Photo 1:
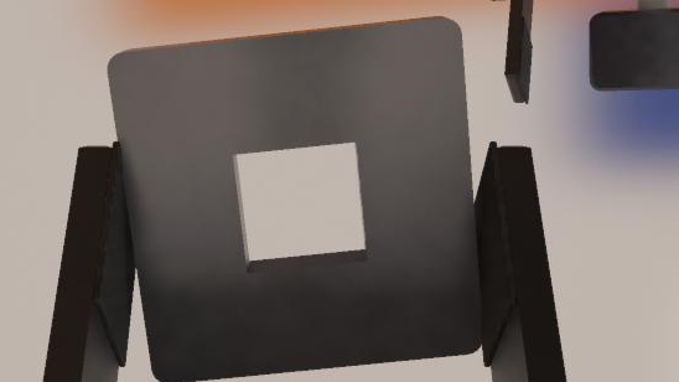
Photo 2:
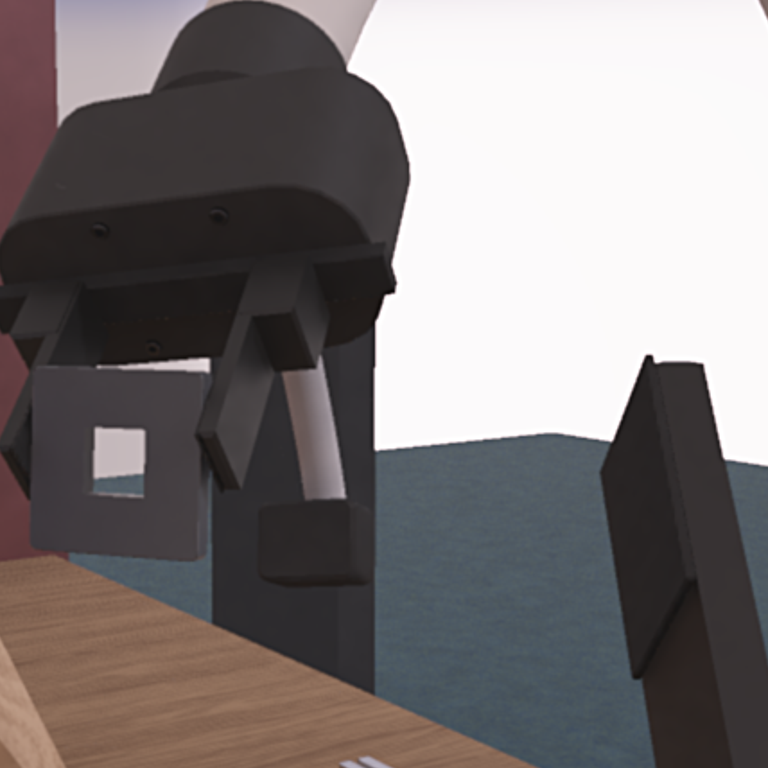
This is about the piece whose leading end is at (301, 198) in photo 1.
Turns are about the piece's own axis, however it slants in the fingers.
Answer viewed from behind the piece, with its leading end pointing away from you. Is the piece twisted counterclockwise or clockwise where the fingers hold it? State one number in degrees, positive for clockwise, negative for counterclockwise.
-6

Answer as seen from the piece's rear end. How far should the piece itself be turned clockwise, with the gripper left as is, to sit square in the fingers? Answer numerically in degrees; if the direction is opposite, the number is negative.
6

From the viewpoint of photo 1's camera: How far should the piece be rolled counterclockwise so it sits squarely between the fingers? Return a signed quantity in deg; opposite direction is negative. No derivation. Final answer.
-6

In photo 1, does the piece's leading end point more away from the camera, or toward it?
away
